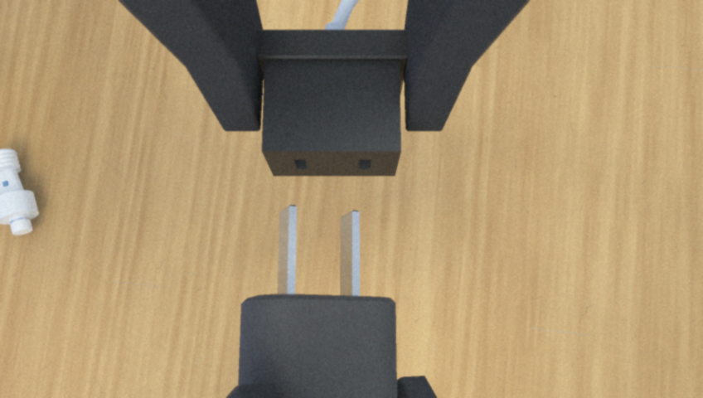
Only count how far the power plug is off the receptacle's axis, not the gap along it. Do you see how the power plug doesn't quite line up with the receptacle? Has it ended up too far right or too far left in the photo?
It's ended up too far left.

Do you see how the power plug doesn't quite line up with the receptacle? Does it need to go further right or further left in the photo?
It needs to go further right.

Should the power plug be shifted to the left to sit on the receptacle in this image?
No
